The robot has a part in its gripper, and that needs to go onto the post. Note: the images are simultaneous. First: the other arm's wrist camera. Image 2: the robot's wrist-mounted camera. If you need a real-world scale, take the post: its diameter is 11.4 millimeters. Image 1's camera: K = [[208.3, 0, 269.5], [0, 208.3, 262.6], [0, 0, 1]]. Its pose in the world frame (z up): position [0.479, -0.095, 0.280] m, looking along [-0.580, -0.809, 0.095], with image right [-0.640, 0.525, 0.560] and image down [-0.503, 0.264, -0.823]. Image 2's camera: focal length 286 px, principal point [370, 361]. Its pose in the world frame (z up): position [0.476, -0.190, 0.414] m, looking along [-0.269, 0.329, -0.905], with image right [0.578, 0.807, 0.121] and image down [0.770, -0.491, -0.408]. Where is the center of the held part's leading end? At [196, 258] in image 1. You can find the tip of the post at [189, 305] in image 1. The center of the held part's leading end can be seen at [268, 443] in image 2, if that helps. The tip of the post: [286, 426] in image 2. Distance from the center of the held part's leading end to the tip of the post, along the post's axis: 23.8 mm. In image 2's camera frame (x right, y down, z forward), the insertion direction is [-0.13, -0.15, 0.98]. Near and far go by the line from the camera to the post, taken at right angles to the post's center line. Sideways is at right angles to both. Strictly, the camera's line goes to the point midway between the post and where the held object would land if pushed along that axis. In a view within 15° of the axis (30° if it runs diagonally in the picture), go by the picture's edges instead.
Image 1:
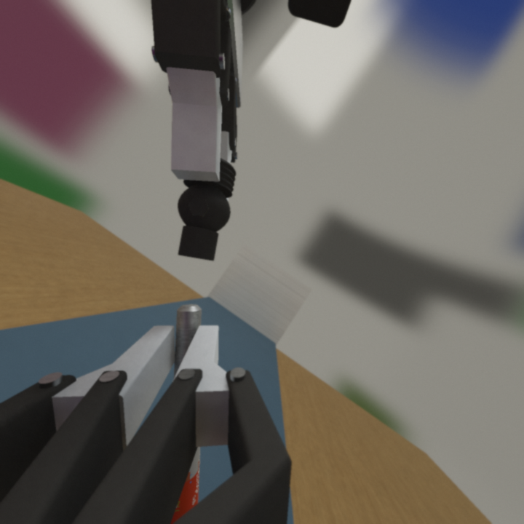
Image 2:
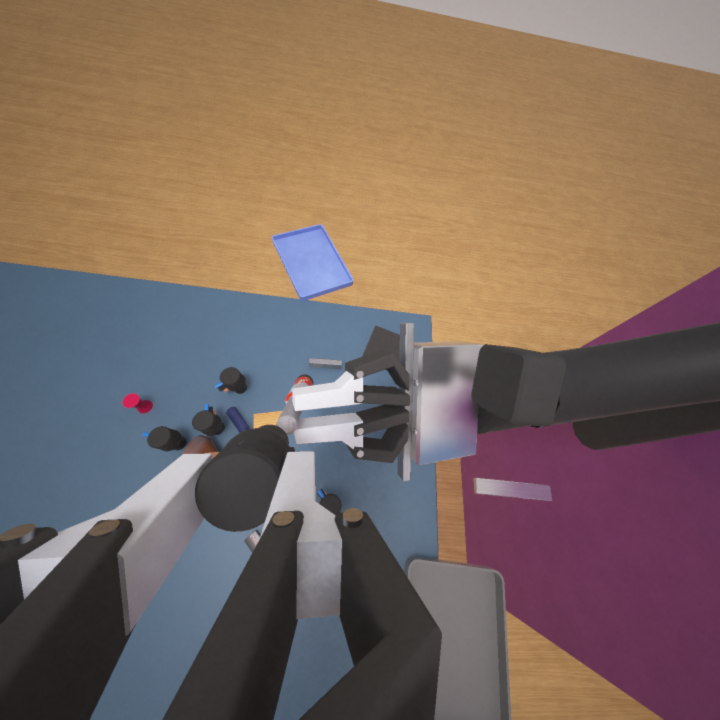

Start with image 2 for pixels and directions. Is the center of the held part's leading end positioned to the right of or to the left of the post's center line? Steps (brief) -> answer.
Leading end at [268, 443], post at [286, 426]
Gap along the axis ≈ 23.8 mm
Pushed straight on, it lands at [278, 424]
Its miss has a component of 7.6 px to the left
Scale that way ≈ 1.85 px/mm
Offset = 7.6 / 1.85 = 4.1 mm
So: left
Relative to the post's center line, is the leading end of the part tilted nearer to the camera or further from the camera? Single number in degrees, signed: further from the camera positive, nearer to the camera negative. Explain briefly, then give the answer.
Leading end at [268, 443]
30 mm back along its center line: [254, 467]
If it were straight, that would be at [251, 478]
The difference has a component of 11.2 px nearer to the camera
At about 2.62 px/mm, that's 11.2 / 2.62 = 4.3 mm
Its back end leans asin(4.3 / 30) = 8° that way, so its leading end points further from the camera
So: +8
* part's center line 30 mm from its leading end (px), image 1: [206, 201]
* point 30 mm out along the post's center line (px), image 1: [192, 245]
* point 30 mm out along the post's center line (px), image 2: [275, 451]
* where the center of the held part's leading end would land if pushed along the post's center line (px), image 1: [194, 304]
